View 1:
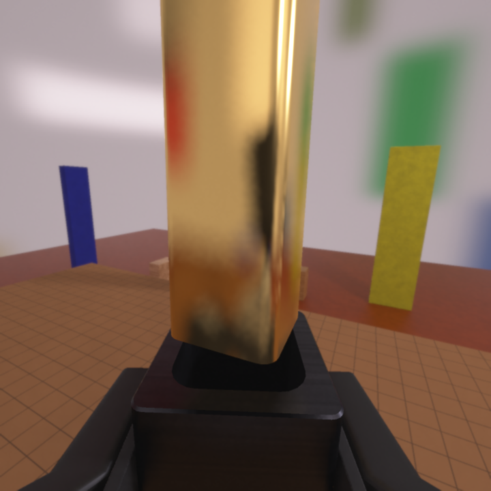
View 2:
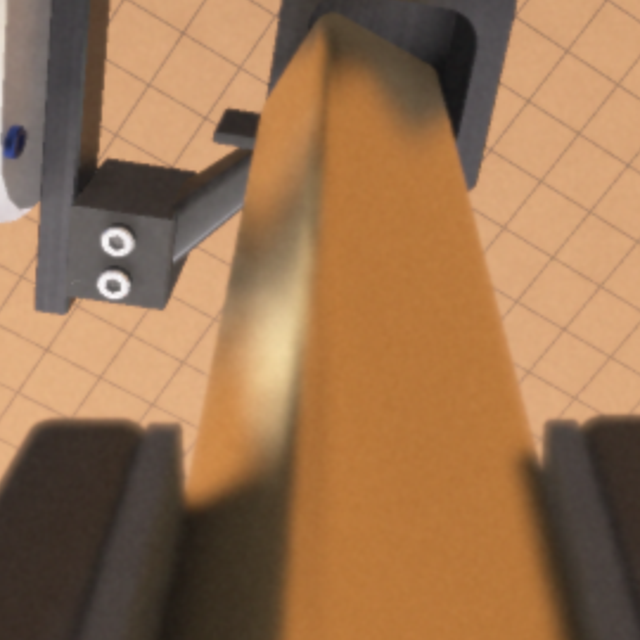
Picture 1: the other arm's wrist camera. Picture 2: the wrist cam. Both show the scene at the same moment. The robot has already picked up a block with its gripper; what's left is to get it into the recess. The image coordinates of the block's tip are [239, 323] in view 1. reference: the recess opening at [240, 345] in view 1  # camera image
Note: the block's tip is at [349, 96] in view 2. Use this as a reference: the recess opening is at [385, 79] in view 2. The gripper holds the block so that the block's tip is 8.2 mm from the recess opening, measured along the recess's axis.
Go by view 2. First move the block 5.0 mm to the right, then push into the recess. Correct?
Not yet. Roll the block 22 degrees anticlockwise, as seen from its back end. Then make that move, and guide it straight in.
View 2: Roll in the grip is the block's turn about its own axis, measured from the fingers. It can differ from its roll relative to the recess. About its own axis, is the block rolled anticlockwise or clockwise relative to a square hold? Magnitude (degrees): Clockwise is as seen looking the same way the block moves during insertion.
31 degrees clockwise
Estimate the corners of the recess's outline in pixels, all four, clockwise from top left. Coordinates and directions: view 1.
[194, 314], [289, 317], [312, 393], [163, 387]
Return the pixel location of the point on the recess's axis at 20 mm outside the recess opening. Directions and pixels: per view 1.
[242, 254]
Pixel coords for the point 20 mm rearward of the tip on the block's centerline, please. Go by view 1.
[241, 215]
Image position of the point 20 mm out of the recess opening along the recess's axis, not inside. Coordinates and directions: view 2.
[388, 141]
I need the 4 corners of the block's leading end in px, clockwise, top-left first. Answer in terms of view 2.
[326, 6], [444, 73], [372, 180], [255, 118]
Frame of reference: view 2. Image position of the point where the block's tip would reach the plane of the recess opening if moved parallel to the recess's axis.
[351, 73]
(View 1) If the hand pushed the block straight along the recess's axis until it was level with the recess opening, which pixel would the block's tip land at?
[238, 361]
